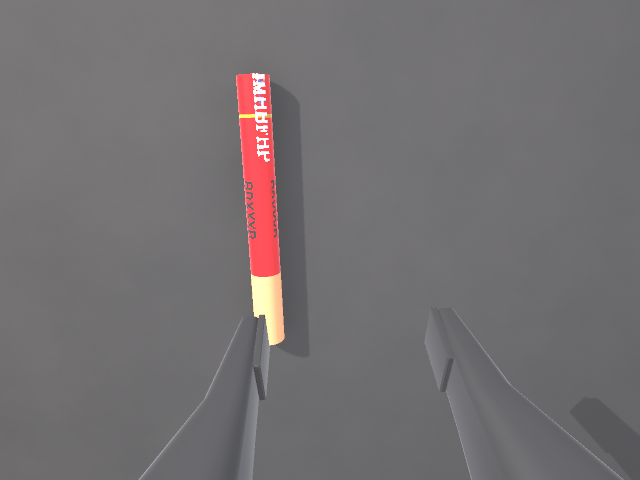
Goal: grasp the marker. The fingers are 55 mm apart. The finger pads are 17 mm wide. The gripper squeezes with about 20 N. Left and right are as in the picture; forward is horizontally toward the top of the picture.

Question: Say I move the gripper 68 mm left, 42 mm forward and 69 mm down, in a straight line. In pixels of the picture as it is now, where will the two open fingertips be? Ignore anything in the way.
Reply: (133, 182) and (250, 177)

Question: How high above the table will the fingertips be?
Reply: 25 mm

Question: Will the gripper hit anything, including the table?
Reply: No

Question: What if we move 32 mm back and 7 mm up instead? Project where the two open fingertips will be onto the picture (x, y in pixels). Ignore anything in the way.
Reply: (268, 423) and (426, 415)

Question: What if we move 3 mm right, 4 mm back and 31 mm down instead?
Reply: (282, 304) and (413, 298)

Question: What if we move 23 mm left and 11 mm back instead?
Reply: (203, 360) and (360, 353)

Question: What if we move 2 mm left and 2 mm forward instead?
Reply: (262, 324) and (422, 318)
